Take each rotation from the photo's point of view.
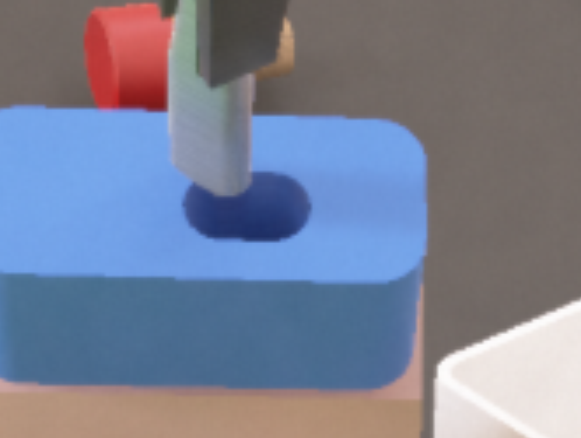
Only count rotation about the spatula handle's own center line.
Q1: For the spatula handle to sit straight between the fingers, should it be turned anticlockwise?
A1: No
